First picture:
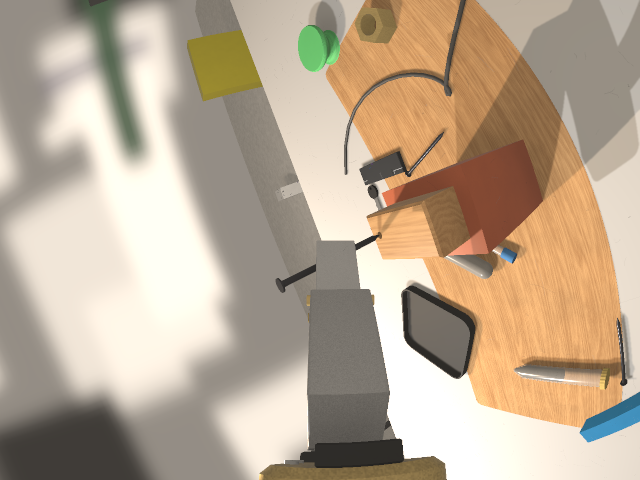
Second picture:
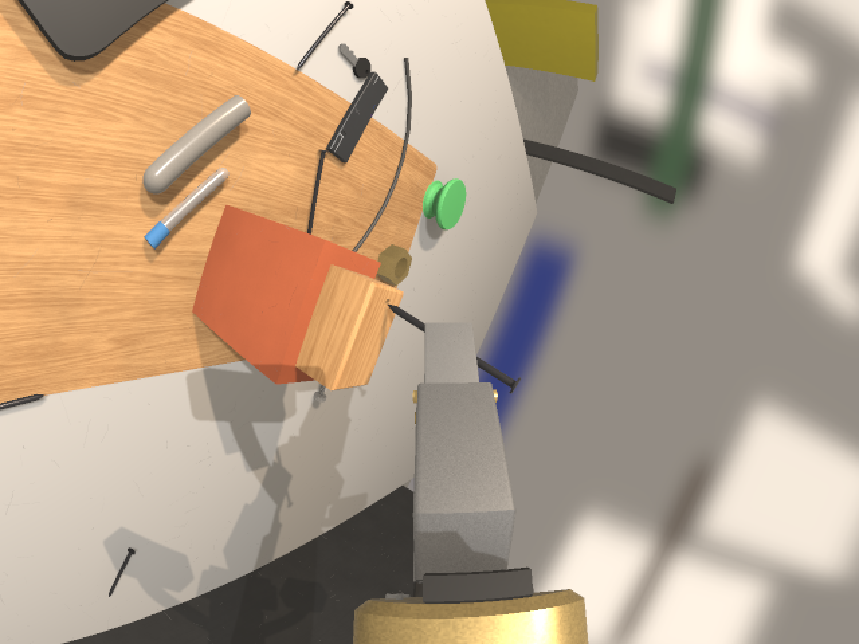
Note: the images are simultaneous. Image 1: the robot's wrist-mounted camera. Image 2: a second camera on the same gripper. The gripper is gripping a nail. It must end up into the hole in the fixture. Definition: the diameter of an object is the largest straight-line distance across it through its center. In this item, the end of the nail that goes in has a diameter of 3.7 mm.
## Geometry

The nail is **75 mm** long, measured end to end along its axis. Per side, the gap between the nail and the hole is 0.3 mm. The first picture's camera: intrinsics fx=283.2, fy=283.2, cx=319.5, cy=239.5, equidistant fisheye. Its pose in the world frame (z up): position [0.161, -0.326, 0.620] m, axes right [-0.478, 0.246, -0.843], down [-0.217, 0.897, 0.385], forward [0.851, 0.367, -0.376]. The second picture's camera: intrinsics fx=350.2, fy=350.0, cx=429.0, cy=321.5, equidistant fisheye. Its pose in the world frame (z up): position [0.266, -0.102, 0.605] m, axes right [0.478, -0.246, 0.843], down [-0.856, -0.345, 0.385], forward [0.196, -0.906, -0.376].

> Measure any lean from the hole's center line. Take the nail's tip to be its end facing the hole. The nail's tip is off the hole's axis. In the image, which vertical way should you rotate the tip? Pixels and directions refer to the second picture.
Down

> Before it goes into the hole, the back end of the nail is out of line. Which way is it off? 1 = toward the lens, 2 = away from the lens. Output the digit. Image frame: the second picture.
2

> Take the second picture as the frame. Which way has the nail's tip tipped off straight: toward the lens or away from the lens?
Toward the lens, by 2°.
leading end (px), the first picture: (379, 235)
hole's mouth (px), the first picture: (379, 235)
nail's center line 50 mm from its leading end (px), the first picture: (317, 266)
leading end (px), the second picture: (387, 304)
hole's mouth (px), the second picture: (387, 304)
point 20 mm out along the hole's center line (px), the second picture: (420, 319)
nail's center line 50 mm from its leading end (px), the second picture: (470, 357)
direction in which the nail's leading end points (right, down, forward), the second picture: [-0.79, -0.50, 0.35]
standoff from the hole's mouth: 0.2 mm
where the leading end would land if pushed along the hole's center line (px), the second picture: (387, 304)
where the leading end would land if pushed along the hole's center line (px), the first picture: (379, 235)
